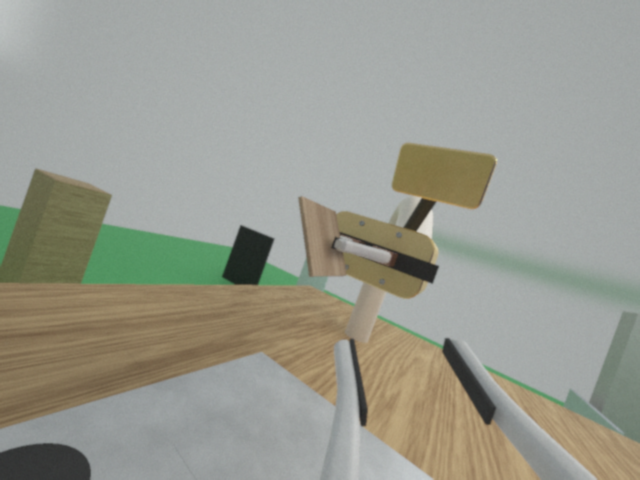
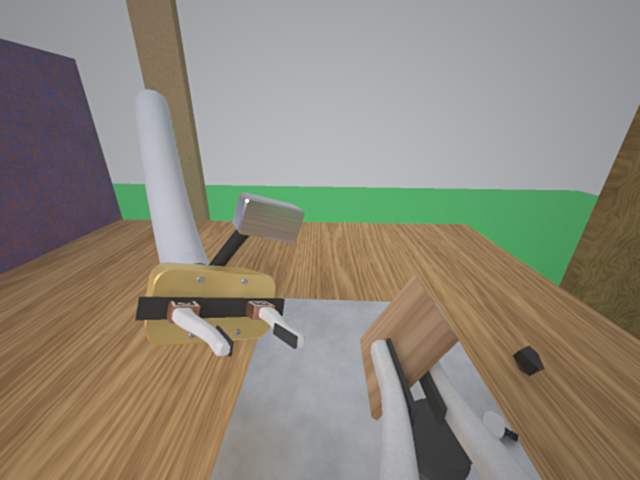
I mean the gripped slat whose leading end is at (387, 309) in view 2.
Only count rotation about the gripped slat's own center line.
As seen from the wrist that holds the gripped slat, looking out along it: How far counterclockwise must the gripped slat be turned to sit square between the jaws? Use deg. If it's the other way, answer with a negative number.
+32
